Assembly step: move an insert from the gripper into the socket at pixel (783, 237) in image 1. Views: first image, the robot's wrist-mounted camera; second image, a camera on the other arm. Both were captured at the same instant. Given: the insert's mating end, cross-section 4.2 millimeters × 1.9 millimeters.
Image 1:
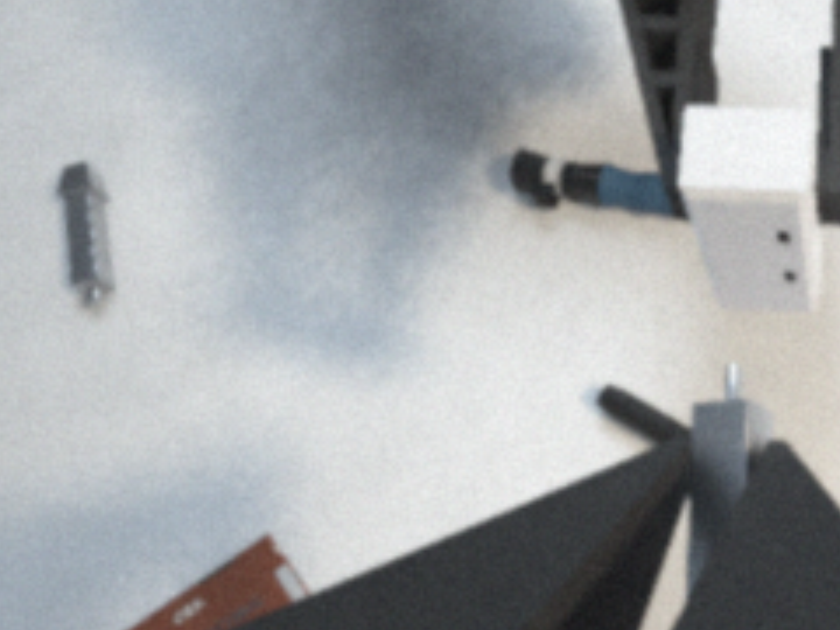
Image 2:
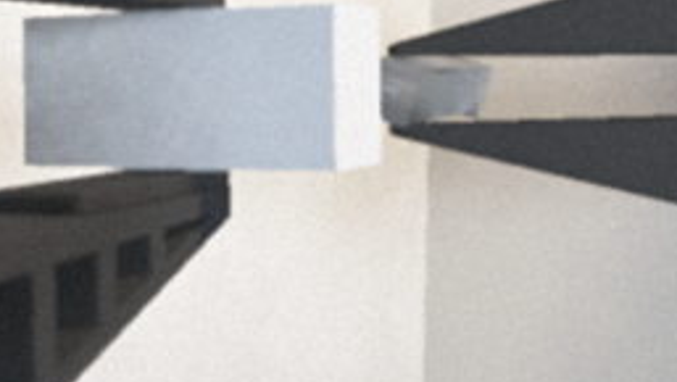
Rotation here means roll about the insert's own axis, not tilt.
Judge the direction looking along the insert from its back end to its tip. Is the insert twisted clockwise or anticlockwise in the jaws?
anticlockwise
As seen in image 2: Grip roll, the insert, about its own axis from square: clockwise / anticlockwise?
clockwise
